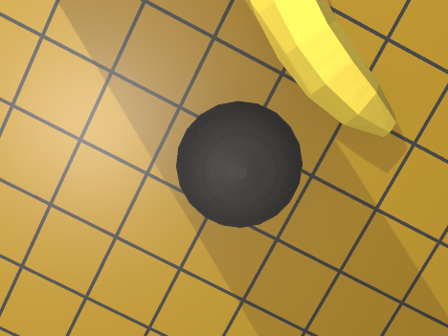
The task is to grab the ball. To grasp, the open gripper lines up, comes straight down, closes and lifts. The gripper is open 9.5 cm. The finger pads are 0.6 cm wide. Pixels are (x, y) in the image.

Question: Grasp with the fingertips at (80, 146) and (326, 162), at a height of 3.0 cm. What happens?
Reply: It's held firmly, and lifts cleanly.
